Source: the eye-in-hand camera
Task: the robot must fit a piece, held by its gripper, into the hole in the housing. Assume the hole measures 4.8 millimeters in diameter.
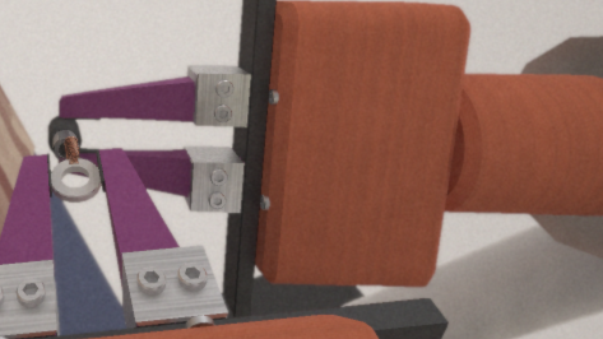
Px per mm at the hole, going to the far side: 3.1
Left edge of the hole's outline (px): [58, 151]
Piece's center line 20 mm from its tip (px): [77, 192]
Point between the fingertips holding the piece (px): [73, 156]
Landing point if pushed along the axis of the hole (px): [70, 138]
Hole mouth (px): [66, 150]
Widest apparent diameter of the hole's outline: 16 px
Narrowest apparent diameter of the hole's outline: 15 px
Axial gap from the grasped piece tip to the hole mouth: 2 mm

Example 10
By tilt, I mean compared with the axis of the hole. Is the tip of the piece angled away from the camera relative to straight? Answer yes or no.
no

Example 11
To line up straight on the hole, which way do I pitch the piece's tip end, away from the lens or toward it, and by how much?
Away from the lens, 27°
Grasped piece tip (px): [70, 140]

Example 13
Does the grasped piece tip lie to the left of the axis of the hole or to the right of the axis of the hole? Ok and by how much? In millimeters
Right, 2 mm

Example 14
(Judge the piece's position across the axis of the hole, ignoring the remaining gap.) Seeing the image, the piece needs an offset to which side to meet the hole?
The left

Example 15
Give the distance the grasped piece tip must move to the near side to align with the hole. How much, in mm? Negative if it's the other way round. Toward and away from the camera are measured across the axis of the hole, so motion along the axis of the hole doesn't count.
-3
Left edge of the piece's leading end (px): [64, 141]
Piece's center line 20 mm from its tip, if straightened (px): [74, 162]
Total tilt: 28 deg
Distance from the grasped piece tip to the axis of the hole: 4 mm
